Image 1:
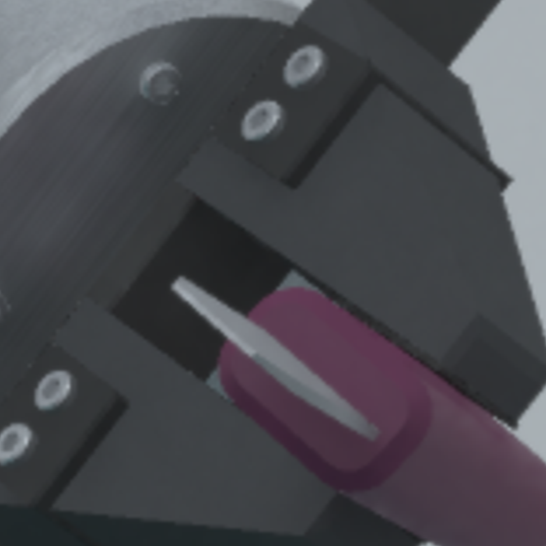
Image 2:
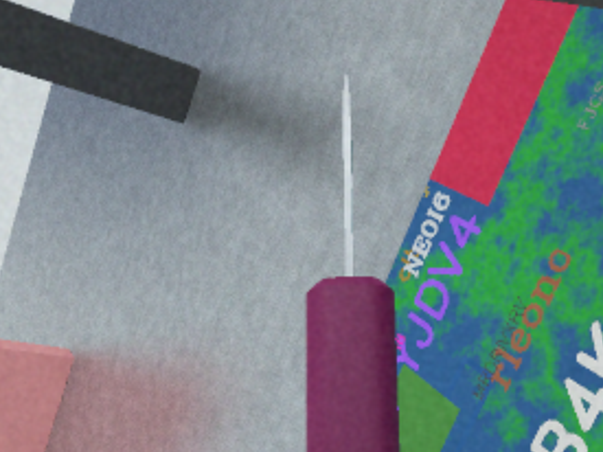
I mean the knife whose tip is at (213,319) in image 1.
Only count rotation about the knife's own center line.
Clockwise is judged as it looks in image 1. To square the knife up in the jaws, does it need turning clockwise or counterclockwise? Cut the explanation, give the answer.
Counterclockwise
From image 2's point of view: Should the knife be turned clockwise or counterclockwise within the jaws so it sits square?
Clockwise
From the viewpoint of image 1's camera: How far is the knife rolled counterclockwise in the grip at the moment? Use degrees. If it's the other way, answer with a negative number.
-5
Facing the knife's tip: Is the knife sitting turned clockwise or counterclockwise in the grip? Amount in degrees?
Clockwise, 5°
